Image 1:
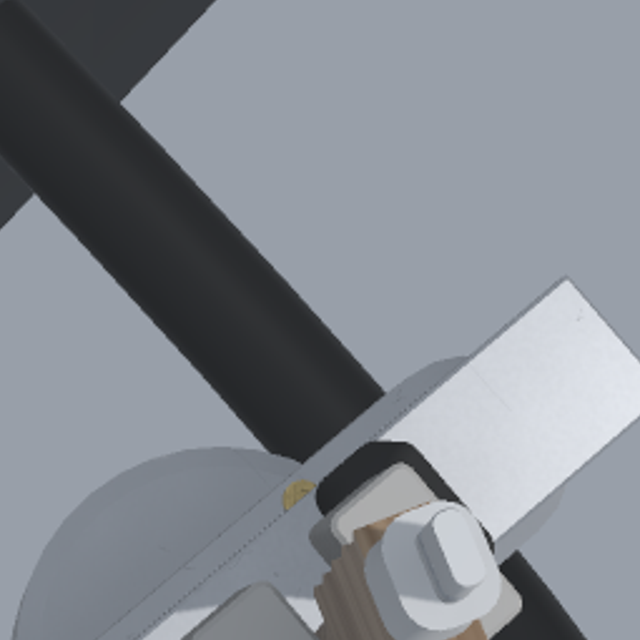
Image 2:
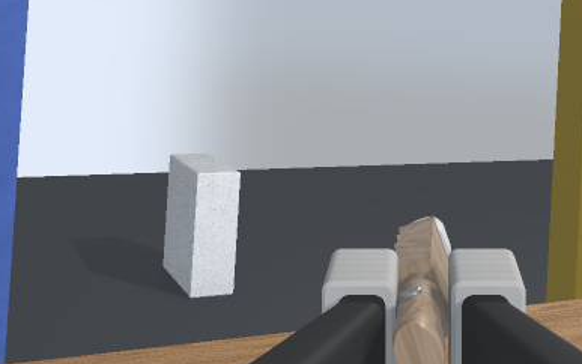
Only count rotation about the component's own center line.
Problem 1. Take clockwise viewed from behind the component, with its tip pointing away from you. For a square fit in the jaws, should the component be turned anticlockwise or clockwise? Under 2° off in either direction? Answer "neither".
Clockwise
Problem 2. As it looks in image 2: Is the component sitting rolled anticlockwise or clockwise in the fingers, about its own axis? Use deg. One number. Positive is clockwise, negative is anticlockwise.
-19
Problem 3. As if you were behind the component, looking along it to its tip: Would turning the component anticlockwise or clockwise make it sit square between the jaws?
Clockwise
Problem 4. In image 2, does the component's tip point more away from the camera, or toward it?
Away
